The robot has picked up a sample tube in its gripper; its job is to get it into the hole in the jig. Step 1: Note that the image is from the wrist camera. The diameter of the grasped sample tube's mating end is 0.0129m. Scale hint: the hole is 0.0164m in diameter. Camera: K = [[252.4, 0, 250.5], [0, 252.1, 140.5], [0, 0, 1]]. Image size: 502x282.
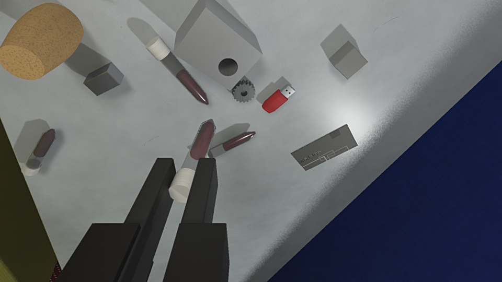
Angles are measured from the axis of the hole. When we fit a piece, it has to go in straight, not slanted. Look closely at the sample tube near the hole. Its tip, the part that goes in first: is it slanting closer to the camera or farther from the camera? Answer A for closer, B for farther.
B
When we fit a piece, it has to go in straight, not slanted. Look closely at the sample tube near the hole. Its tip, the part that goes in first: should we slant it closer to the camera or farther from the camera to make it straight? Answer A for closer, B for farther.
A
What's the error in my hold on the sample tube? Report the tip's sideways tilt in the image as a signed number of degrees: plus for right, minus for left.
14°
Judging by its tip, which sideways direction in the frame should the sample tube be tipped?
Left
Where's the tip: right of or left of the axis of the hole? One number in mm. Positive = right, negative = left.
-19
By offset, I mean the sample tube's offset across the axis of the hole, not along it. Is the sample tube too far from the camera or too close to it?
Too far from the camera, by 33 mm.
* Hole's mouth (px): [228, 67]
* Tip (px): [211, 120]
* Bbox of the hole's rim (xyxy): [218, 58, 237, 76]
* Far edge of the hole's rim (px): [228, 76]
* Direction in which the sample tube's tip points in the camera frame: [0.09, -0.60, 0.80]
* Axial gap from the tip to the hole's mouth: 27 mm
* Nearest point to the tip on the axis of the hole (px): [231, 85]
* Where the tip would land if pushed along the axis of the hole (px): [210, 101]
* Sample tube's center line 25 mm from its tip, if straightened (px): [212, 141]
